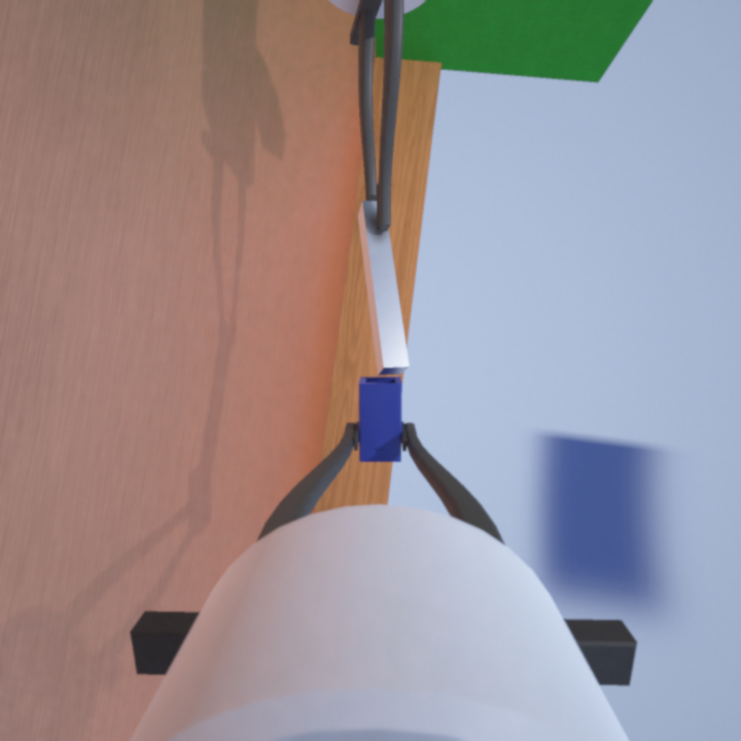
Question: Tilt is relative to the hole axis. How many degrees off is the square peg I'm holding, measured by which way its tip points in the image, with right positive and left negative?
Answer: 7°

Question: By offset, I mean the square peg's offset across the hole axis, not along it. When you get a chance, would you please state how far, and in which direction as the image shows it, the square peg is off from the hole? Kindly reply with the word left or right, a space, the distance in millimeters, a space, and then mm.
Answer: right 6.1 mm

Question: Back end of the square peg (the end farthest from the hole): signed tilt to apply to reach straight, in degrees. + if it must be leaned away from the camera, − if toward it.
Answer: -25°
